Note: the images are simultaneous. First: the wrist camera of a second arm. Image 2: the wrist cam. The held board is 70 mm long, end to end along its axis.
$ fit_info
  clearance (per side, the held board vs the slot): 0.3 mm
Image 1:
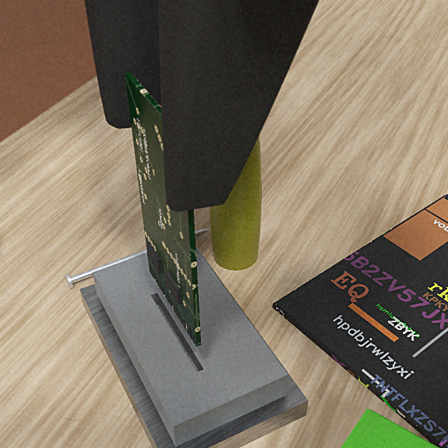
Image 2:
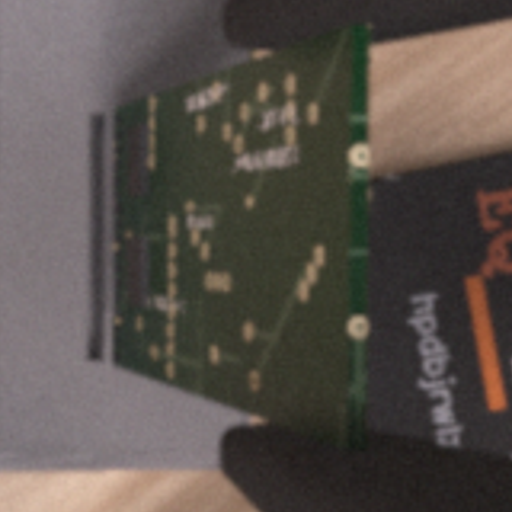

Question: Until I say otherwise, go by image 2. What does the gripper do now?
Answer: It's lined up and straight, so guide it straight in.

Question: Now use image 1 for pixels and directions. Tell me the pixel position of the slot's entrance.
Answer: [175, 329]

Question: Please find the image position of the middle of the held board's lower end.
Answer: [173, 306]

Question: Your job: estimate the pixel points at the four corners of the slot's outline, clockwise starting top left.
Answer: [150, 294], [156, 292], [203, 368], [197, 371]

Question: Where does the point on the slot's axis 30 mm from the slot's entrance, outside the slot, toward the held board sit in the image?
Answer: [169, 260]

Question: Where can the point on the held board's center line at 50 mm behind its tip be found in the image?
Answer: [161, 172]

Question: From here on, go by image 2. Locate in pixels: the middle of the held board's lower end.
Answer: [118, 236]

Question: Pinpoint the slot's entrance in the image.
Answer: [97, 236]

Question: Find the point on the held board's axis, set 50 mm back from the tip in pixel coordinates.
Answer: [264, 237]

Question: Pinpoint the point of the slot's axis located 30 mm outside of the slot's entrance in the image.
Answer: [163, 237]

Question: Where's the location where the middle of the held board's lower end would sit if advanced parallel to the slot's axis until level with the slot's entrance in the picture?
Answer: [97, 236]

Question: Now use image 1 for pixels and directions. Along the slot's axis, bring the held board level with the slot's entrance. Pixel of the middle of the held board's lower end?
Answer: [176, 329]

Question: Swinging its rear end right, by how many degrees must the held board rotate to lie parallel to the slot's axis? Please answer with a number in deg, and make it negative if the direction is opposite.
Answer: 0
